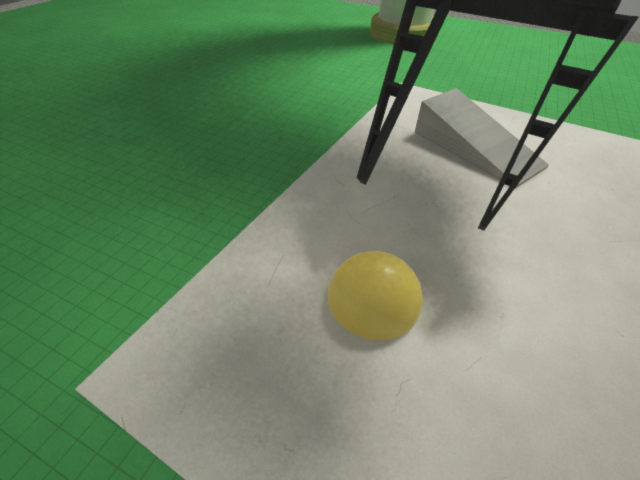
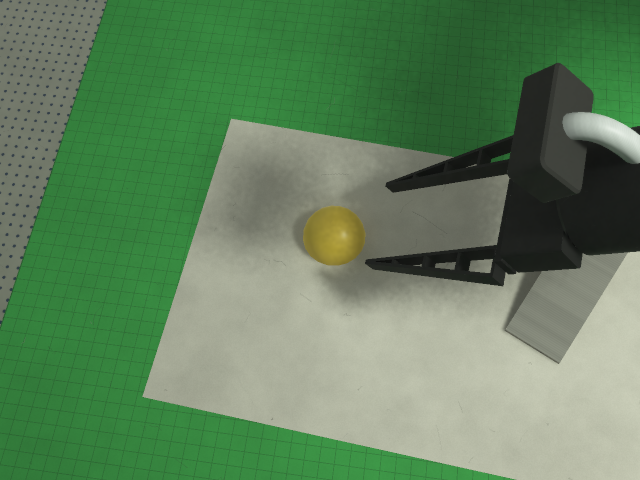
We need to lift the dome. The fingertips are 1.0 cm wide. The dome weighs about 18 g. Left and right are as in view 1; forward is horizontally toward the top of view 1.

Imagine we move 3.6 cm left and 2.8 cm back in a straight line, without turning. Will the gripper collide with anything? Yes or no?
No
